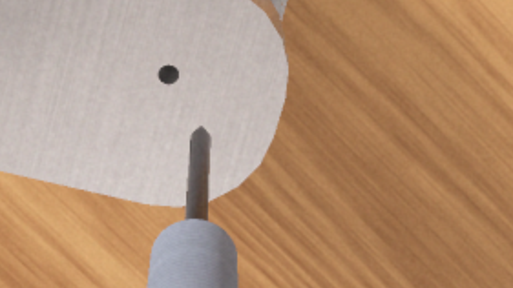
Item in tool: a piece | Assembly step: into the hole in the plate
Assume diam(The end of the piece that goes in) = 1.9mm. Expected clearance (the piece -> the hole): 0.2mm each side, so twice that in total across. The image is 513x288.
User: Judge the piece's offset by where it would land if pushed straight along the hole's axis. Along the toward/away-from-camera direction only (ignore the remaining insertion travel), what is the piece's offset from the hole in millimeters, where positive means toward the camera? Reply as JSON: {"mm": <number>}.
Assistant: {"mm": 2.5}
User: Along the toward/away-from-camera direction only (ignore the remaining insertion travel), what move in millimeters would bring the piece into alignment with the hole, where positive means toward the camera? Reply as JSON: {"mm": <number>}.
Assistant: {"mm": -2.5}
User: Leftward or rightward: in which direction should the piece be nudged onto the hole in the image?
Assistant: Leftward
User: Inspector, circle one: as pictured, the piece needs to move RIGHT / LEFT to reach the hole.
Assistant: Left
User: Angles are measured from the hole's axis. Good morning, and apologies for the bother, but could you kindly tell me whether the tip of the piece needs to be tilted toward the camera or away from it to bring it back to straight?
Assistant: Toward
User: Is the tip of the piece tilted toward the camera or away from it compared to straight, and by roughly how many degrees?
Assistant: Away from the camera, 4°
